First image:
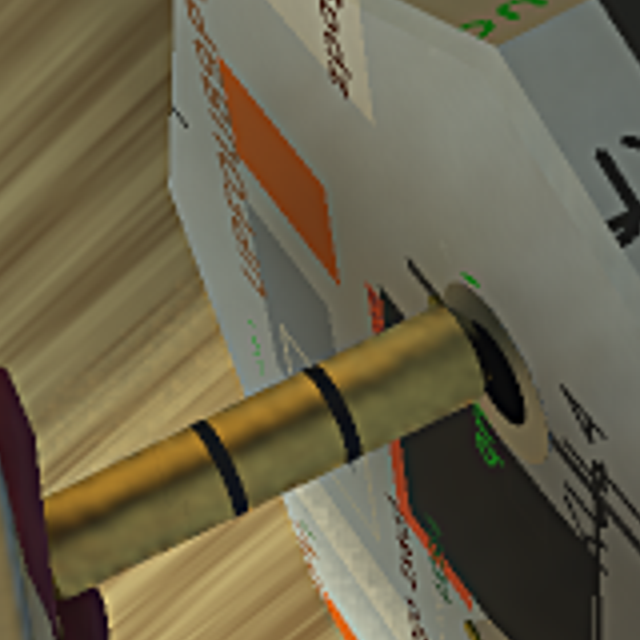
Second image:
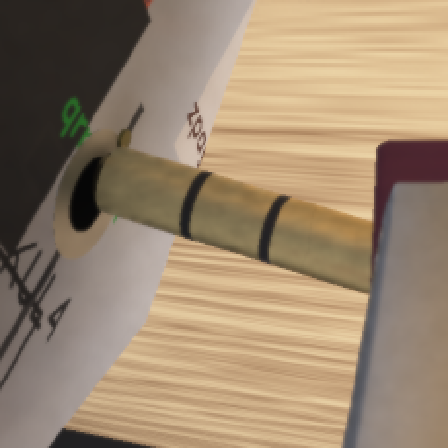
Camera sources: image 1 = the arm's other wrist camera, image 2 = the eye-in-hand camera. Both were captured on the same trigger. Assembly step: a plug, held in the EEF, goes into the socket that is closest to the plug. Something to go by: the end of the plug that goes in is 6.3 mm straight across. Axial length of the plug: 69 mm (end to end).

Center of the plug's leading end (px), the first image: (472,345)
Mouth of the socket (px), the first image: (495,373)
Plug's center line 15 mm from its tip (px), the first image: (247,455)
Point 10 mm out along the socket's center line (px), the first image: (344,448)
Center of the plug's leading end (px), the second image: (104,176)
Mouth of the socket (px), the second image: (90,194)
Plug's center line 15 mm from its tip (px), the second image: (257,223)
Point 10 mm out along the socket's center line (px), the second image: (191,226)
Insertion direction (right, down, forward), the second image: [-0.95, -0.29, 0.12]
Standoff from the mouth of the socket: 0.000 m
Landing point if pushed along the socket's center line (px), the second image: (103,176)
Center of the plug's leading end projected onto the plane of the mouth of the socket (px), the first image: (474,343)

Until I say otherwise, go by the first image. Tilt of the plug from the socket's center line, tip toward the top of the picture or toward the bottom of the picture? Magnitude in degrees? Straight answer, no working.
1° down

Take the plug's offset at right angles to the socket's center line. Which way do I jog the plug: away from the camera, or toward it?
toward

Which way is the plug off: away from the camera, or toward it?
away
